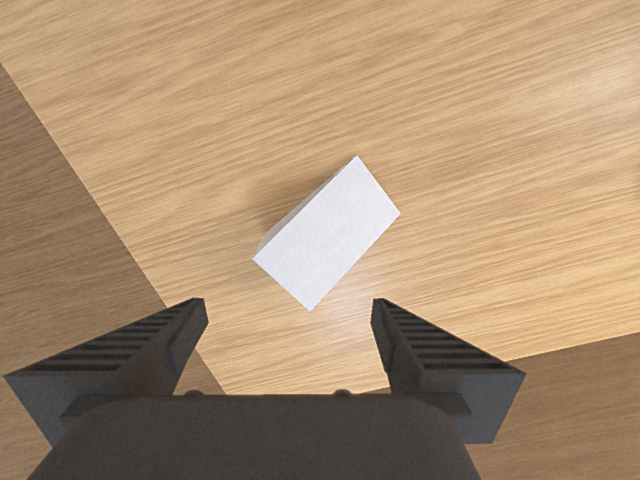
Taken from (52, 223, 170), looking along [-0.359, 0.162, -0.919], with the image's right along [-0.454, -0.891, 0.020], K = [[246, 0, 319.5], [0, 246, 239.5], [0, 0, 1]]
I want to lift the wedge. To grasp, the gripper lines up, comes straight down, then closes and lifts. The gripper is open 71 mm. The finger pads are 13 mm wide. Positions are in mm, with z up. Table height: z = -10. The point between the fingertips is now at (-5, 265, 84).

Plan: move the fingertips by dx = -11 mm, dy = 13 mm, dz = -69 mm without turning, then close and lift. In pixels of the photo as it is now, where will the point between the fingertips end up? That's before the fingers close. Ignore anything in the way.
(290, 265)

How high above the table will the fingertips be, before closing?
26 mm

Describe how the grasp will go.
A finger hits the wedge on the way in.
